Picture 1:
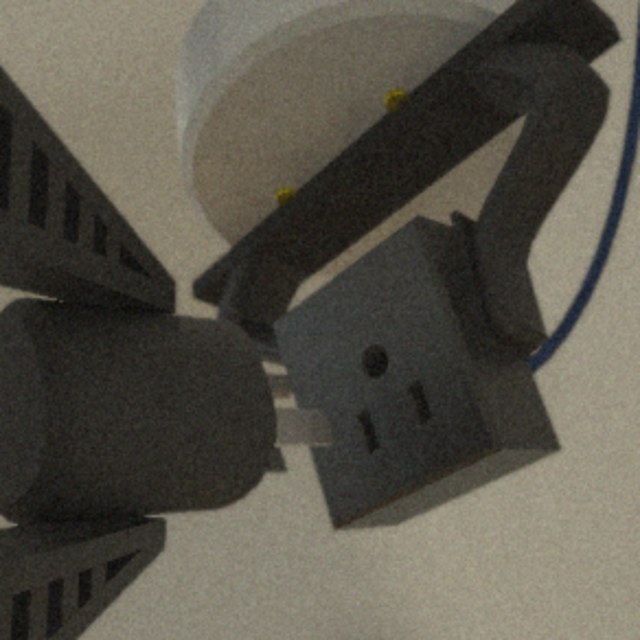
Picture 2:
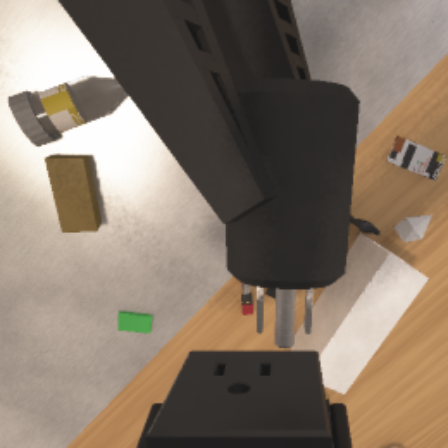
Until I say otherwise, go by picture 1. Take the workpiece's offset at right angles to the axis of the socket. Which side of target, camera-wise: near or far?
Far.
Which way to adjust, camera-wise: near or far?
Near.
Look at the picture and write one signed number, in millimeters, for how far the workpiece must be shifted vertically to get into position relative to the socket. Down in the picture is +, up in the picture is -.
-5.6 mm
